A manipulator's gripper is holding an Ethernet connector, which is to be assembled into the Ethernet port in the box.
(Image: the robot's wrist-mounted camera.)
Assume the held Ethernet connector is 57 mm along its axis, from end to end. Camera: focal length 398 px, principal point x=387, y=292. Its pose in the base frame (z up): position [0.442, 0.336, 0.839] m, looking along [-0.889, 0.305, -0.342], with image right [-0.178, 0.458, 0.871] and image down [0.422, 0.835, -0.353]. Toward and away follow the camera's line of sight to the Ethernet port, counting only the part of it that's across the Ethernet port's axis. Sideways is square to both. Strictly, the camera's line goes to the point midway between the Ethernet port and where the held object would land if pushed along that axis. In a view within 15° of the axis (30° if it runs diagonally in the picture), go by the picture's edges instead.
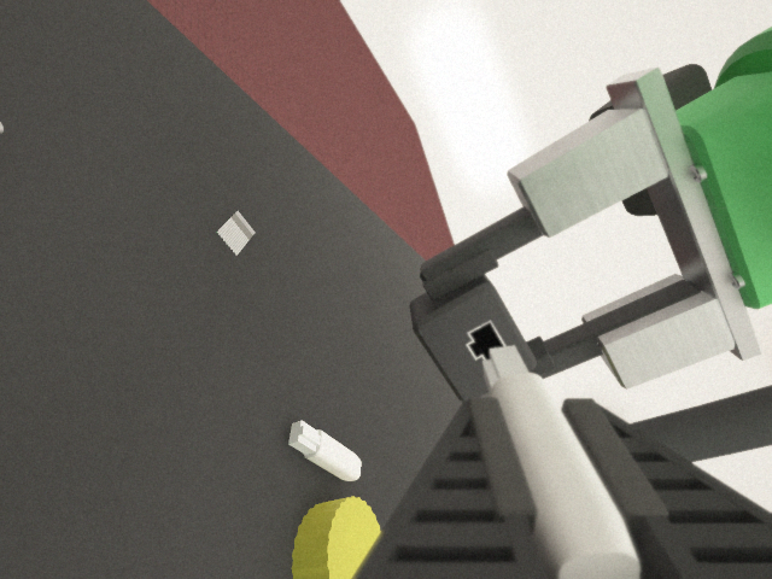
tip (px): x=503, y=365
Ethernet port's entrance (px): x=488, y=342
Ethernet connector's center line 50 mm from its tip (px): x=579, y=541
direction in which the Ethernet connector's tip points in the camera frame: [0.04, -0.37, 0.93]
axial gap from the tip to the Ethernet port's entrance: 16.4 mm
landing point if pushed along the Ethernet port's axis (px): x=488, y=338
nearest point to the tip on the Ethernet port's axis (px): x=503, y=370
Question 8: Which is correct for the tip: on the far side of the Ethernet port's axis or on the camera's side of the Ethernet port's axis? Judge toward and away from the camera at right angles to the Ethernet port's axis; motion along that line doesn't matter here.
camera's side
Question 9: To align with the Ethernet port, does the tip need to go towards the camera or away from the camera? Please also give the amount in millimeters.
away, 1.4 mm
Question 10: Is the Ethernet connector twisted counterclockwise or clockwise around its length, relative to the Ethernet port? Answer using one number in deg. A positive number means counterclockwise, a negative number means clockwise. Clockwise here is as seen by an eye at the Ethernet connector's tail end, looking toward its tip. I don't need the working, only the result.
-22
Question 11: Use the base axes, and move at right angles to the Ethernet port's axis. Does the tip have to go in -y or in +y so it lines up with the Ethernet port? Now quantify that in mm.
+y, 1.5 mm
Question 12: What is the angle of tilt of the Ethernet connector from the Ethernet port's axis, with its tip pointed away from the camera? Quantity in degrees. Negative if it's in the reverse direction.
0
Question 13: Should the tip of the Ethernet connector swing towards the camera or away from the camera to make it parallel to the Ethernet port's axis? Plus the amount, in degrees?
0 degrees
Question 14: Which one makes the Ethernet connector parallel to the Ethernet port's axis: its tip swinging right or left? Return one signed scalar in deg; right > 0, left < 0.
-3
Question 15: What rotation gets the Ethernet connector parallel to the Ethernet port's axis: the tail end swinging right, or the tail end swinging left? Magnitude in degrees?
right, 3 degrees
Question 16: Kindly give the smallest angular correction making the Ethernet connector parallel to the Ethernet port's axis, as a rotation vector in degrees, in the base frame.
[0, -3, 0]
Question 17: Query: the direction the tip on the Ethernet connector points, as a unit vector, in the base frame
[-0.99, -0.01, -0.15]
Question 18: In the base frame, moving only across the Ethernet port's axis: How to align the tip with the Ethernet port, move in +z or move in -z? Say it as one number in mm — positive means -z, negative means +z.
+0.6
